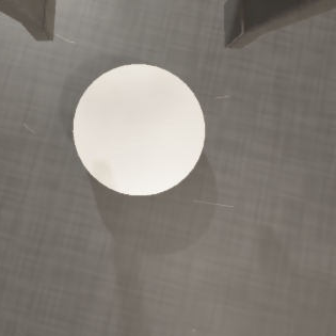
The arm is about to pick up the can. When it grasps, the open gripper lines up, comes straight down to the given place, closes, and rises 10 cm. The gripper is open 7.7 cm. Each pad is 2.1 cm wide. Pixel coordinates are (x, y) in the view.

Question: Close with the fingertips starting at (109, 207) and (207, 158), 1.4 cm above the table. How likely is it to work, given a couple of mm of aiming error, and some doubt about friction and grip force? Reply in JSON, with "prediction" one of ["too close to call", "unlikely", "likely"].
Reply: {"prediction": "unlikely"}
